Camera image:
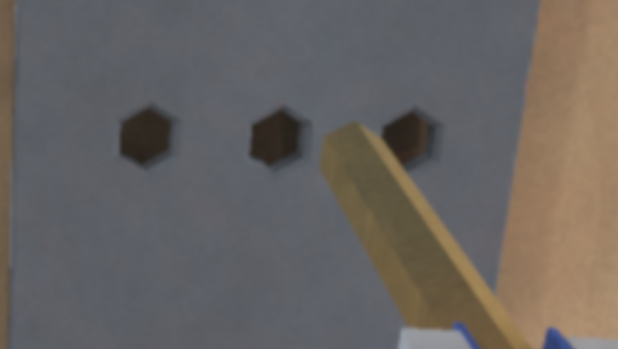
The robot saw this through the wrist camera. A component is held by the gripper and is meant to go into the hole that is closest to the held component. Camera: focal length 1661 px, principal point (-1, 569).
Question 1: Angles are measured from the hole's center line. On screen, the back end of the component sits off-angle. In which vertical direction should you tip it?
Up
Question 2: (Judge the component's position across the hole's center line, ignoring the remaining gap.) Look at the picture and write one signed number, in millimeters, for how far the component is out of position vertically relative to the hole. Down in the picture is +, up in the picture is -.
-2.7 mm
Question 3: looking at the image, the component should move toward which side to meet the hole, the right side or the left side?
the left side
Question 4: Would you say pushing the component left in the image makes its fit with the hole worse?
No
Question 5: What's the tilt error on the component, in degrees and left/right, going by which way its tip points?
2° right
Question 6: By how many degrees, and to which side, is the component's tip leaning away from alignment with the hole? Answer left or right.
2 degrees, right
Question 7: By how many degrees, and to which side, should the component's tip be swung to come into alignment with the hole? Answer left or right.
2 degrees, left
